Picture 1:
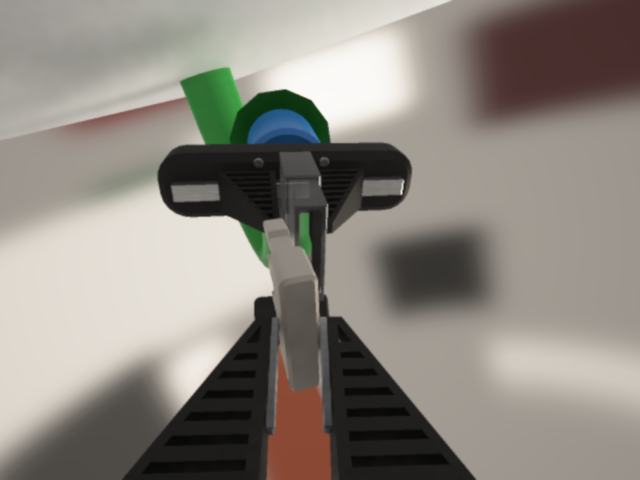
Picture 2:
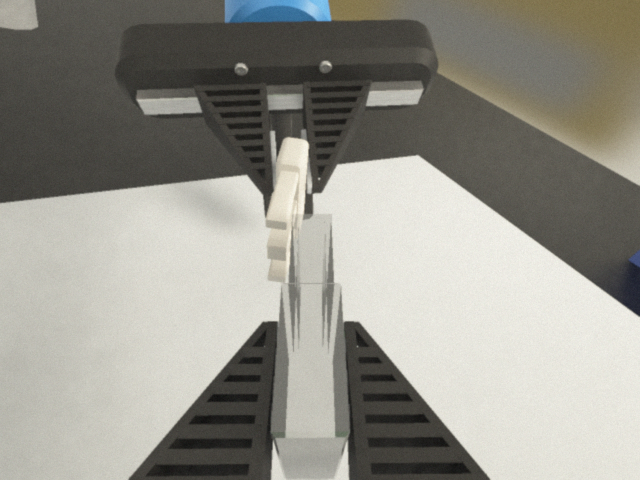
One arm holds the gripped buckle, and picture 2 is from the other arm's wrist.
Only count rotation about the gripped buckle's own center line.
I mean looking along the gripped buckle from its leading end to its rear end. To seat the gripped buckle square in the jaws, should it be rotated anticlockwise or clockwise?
anticlockwise
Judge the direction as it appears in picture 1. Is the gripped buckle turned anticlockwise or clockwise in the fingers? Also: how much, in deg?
anticlockwise, 4 degrees
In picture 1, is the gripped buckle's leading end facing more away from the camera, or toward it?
away
